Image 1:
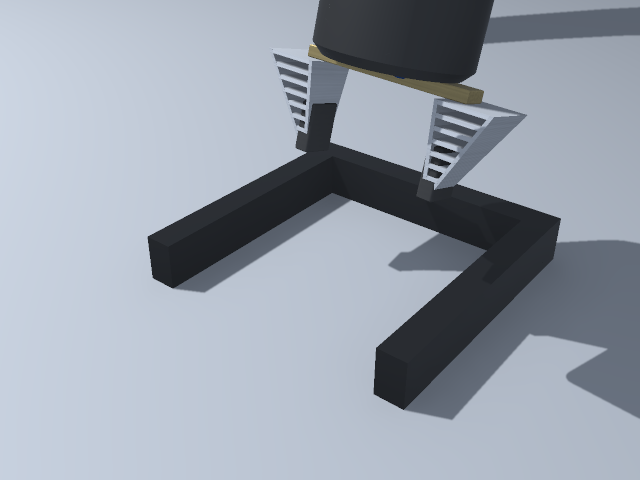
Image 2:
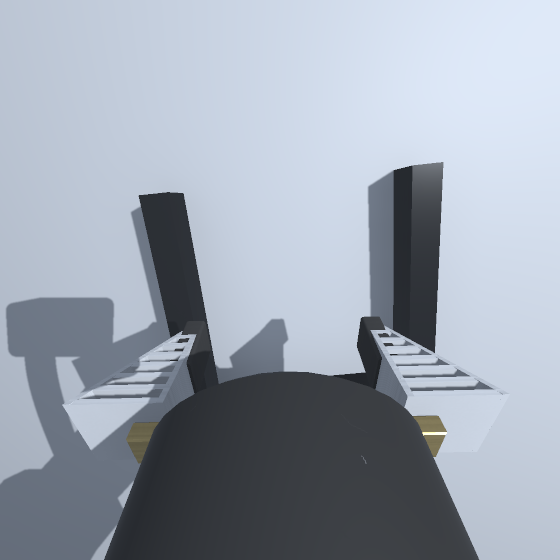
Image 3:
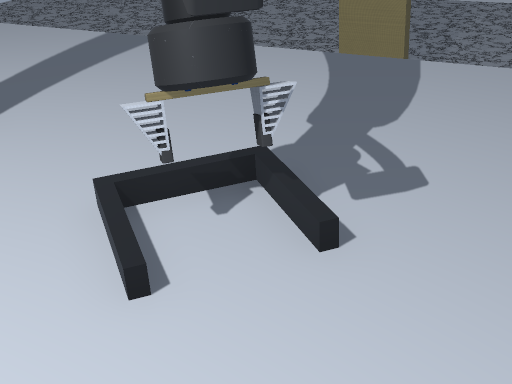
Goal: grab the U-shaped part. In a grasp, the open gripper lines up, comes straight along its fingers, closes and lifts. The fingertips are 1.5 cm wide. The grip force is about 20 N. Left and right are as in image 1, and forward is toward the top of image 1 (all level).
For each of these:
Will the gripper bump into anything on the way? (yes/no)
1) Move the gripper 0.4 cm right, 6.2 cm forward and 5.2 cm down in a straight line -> yes
